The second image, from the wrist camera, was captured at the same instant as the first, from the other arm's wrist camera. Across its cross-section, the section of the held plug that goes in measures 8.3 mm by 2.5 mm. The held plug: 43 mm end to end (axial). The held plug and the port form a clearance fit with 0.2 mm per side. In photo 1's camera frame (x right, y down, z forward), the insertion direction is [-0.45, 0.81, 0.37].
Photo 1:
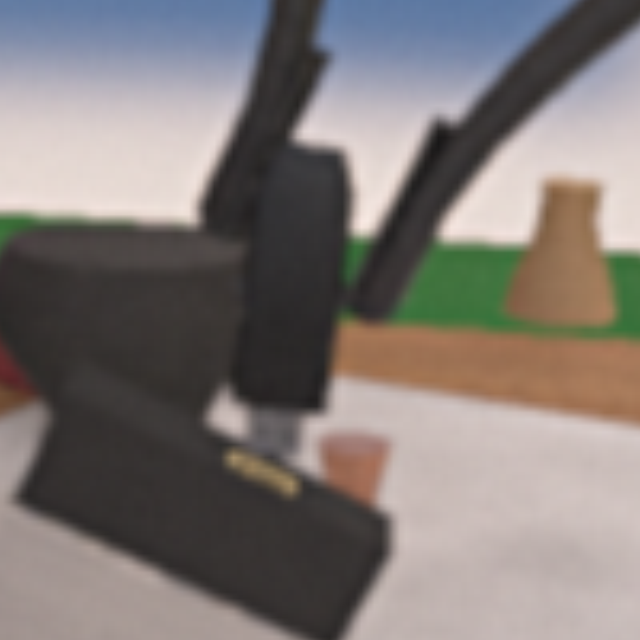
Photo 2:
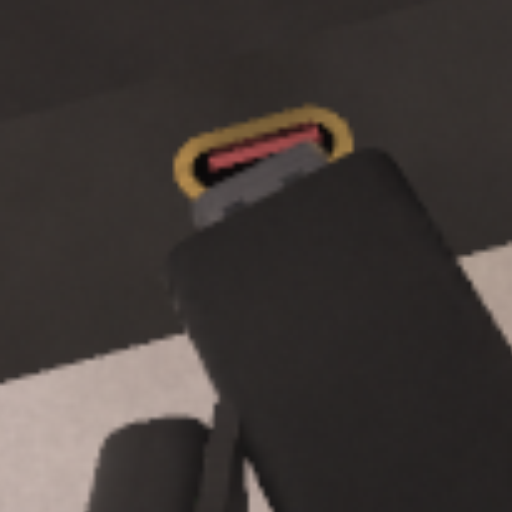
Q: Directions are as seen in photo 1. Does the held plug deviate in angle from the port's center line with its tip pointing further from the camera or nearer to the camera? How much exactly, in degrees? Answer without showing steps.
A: Nearer, 3.9 degrees

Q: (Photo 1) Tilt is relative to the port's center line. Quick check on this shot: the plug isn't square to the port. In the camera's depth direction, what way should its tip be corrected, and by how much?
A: Away from the camera, 3.9°

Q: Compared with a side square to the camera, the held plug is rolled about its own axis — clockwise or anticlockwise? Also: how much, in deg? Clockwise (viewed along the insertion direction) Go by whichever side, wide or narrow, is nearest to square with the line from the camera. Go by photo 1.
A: Unclear from this view: somewhere between 43.0 degrees clockwise and 9.0 degrees anticlockwise. I'd look again from closer, or from another side.

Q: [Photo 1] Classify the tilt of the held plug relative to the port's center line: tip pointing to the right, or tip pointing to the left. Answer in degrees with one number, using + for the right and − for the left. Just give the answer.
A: 20.1

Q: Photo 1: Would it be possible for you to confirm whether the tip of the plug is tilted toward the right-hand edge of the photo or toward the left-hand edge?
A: It is tilted toward the right-hand edge.

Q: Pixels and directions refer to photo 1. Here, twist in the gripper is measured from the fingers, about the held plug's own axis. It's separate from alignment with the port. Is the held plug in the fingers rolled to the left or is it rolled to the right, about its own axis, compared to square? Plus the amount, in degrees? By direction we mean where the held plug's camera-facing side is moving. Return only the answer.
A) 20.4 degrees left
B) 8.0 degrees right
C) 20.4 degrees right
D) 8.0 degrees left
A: C
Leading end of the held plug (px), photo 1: (271, 454)
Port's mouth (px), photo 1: (262, 472)
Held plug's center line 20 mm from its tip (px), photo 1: (289, 315)
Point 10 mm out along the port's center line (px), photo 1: (293, 412)
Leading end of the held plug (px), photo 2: (257, 182)
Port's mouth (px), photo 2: (263, 156)
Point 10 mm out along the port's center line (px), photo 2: (246, 247)
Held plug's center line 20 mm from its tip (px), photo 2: (356, 364)
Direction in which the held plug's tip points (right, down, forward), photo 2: [-0.34, -0.30, 0.89]
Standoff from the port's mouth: 3.0 mm
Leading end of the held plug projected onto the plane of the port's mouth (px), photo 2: (262, 155)
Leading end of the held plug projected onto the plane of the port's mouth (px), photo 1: (262, 472)
